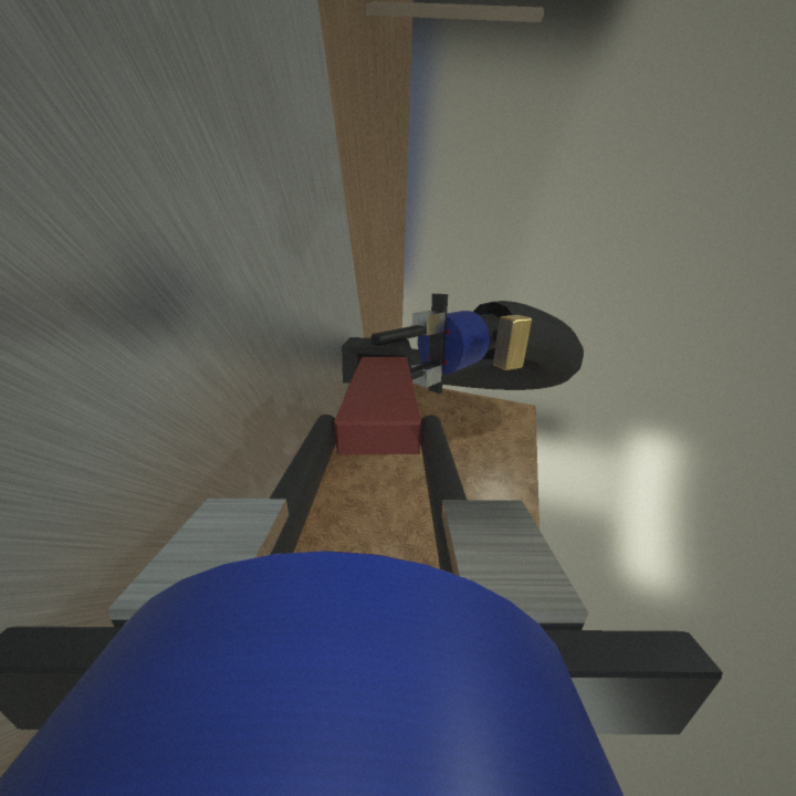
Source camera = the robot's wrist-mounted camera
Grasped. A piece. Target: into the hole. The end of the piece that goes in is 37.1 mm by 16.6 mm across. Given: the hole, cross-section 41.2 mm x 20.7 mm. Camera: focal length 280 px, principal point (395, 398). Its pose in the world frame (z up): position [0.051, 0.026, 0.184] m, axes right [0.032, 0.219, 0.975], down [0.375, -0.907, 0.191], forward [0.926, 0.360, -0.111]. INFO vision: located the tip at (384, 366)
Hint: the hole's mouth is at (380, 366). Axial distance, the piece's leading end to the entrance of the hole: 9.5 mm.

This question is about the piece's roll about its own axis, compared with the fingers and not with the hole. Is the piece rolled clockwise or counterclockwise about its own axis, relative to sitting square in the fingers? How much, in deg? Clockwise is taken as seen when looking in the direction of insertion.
0.0°

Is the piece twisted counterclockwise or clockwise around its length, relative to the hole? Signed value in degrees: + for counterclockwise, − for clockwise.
+2.4

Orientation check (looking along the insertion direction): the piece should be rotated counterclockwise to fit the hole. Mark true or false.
False

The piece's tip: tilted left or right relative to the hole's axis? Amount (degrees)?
0.6° left

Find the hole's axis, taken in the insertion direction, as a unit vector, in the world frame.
[0.73, 0.66, -0.18]

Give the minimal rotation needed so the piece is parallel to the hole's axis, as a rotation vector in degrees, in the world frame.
[0, 0, 0]

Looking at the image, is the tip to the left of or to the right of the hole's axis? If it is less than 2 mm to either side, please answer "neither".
right

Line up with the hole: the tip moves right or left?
left

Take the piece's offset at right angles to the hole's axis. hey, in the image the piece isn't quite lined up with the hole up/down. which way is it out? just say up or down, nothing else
up

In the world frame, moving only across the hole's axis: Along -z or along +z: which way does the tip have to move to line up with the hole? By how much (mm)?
3.2 mm -z
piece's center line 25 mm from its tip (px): (383, 374)
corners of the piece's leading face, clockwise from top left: (363, 358), (405, 358), (404, 374), (364, 374)
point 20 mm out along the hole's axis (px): (379, 372)
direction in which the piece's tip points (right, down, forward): [-0.01, -0.36, 0.93]
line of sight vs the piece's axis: 14.9°
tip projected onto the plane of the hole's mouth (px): (384, 363)
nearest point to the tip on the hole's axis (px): (380, 368)
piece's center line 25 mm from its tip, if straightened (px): (383, 374)
